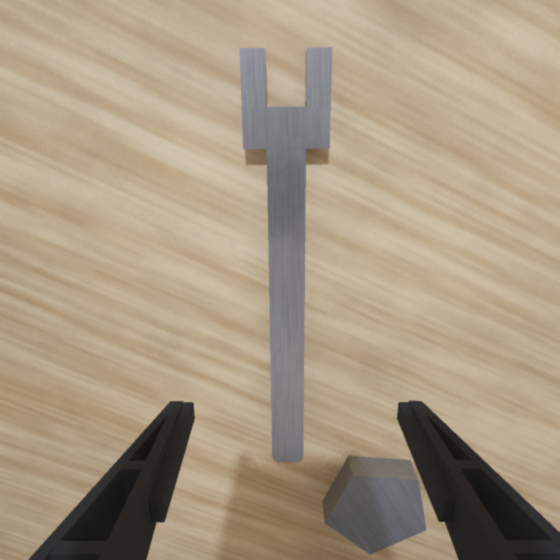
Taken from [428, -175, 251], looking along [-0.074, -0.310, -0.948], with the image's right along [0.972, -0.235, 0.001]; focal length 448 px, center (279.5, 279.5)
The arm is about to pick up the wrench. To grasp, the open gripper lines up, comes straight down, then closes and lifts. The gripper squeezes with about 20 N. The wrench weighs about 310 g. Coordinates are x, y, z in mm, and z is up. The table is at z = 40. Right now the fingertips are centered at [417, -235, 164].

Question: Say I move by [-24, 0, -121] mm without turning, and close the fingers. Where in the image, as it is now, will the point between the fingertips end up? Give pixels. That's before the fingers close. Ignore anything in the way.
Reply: [238, 272]

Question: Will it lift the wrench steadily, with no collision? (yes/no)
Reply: no

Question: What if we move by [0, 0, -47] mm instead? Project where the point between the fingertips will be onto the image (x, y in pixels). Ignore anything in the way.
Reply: [290, 323]

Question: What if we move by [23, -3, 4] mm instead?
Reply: [400, 410]

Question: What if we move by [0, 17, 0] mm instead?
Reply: [277, 342]

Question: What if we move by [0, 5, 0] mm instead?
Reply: [290, 389]
